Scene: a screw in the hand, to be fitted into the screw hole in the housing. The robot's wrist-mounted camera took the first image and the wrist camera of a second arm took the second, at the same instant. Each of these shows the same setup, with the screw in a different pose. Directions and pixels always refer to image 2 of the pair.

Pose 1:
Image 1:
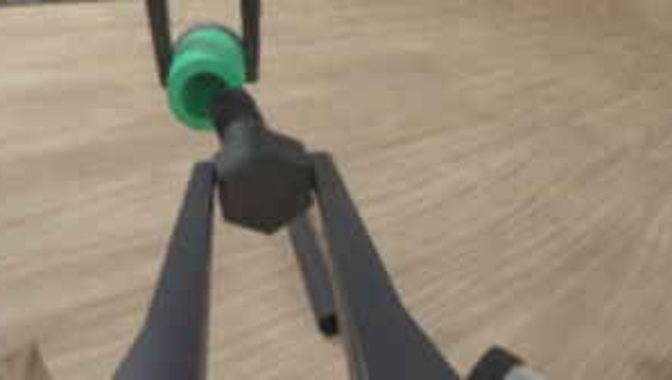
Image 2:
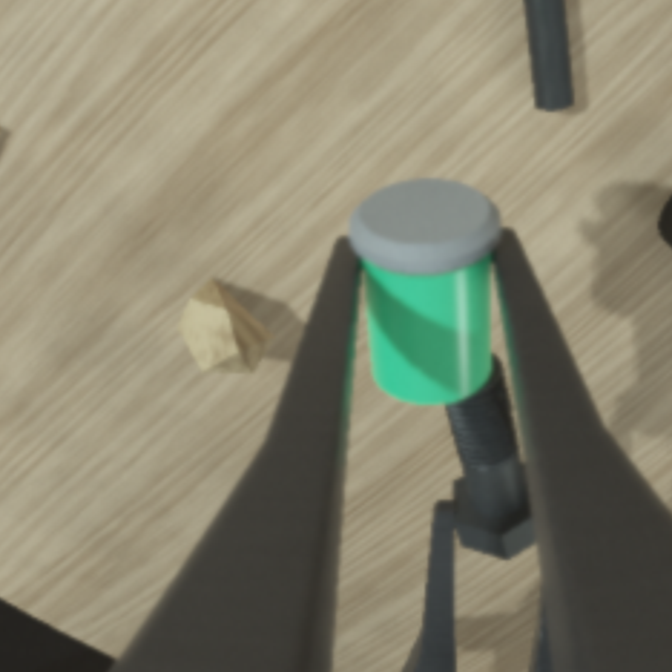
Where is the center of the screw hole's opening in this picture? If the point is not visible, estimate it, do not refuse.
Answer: (431, 364)

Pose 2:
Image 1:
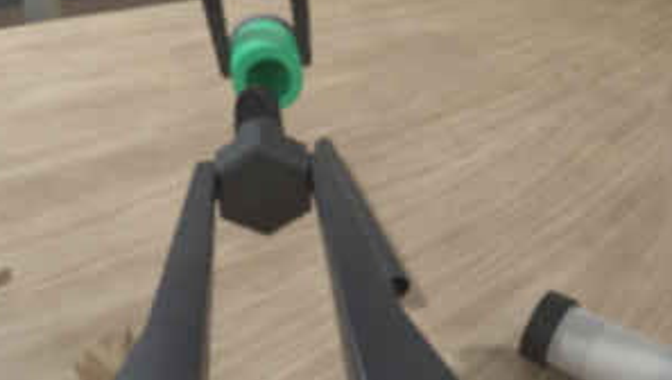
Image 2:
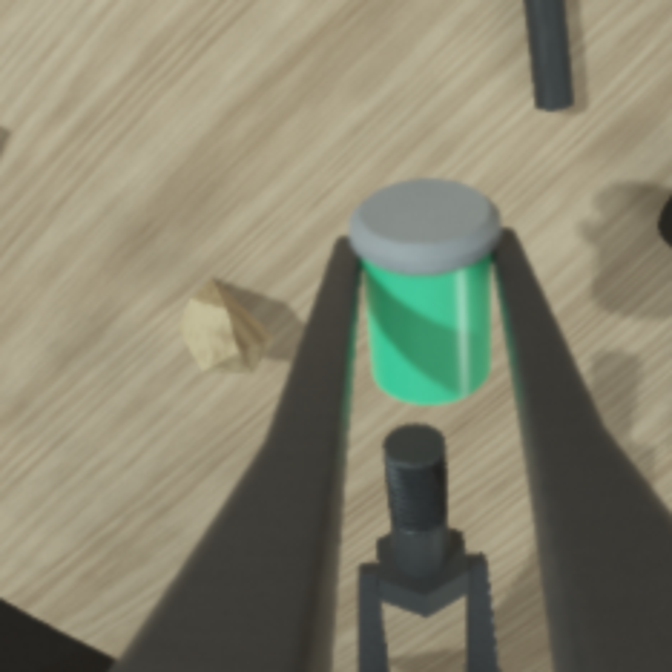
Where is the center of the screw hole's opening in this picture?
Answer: (431, 364)

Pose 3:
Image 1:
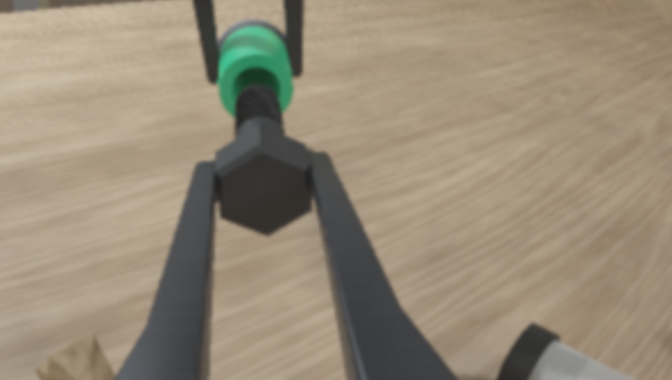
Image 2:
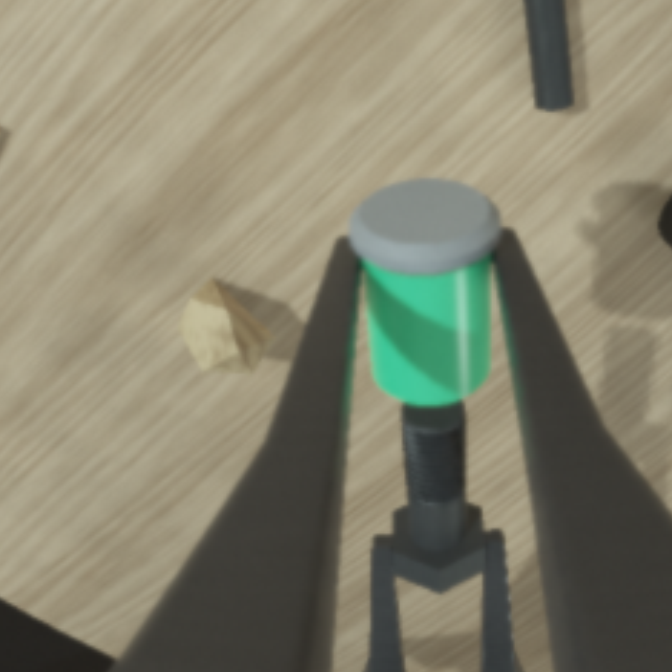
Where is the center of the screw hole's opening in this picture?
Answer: (431, 364)

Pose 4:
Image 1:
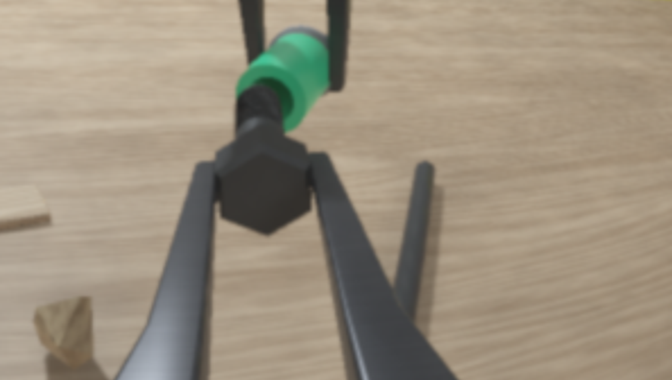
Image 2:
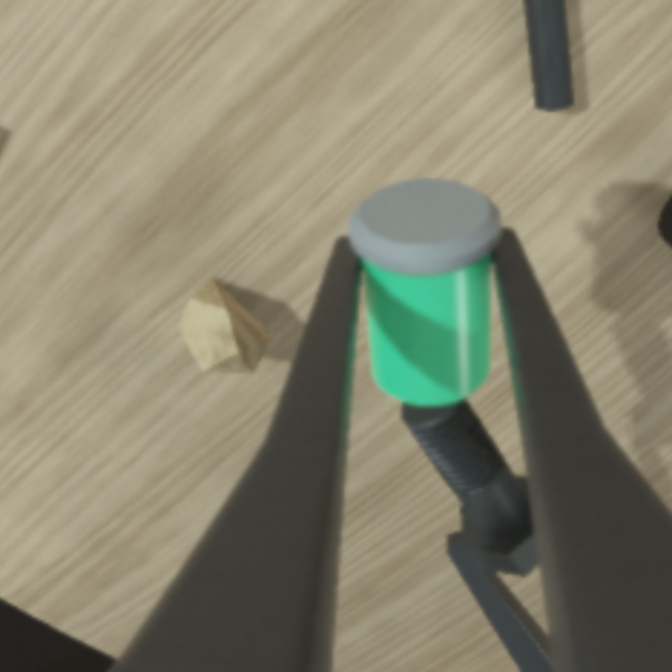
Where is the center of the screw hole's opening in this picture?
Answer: (431, 364)
